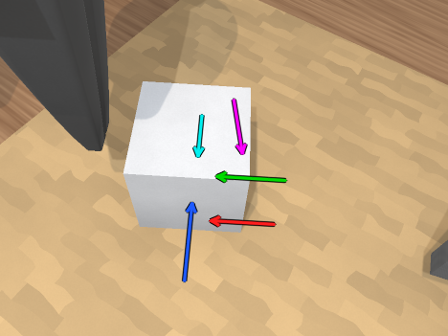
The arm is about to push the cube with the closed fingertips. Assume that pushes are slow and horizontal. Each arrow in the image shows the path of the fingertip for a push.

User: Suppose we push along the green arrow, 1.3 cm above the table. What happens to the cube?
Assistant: It slides along with almost no turn.

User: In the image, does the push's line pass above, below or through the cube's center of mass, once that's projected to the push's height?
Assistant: Through it

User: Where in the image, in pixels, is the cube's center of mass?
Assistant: (193, 159)

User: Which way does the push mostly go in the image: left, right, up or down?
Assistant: left

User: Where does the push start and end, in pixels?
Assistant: From (285, 180) to (217, 176)
